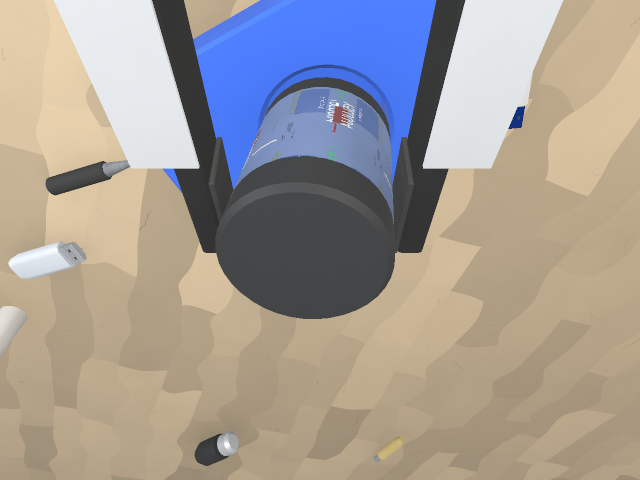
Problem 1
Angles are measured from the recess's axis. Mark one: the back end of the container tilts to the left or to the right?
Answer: left
